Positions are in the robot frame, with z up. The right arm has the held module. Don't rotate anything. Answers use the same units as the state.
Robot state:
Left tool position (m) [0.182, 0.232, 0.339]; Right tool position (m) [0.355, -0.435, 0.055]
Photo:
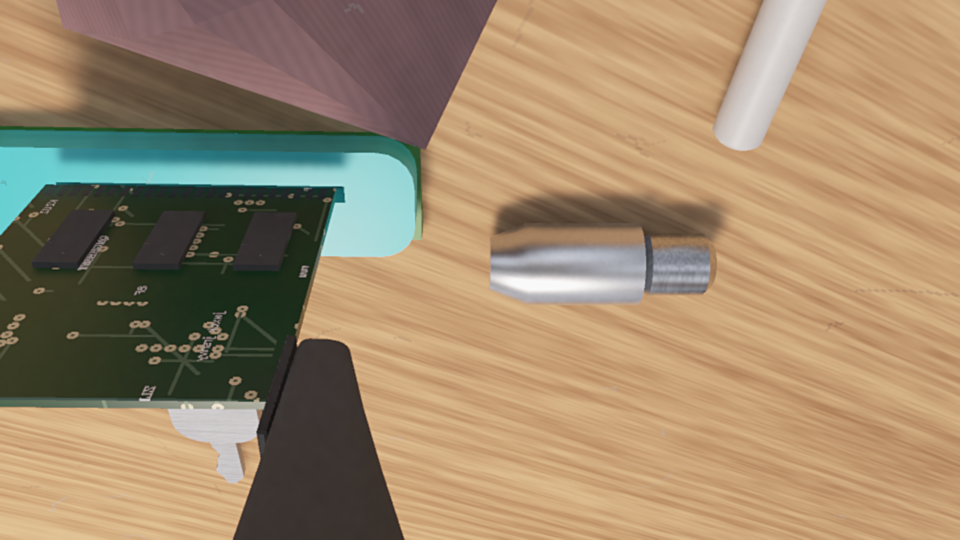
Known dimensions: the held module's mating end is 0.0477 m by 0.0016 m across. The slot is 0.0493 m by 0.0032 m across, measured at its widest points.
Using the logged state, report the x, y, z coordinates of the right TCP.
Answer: [0.355, -0.435, 0.055]
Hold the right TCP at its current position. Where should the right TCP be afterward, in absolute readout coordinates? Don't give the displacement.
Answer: [0.355, -0.435, 0.055]
